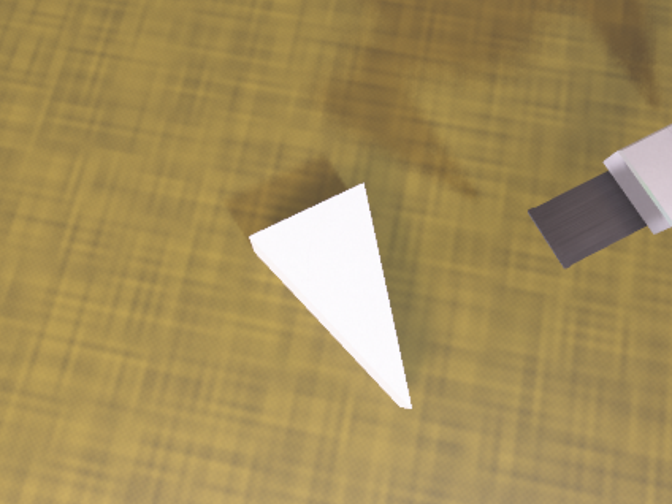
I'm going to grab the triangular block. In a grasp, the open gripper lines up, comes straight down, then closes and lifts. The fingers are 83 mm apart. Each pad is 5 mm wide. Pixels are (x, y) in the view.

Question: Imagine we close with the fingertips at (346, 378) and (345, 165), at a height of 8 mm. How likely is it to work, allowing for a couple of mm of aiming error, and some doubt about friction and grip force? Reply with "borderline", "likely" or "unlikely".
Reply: borderline
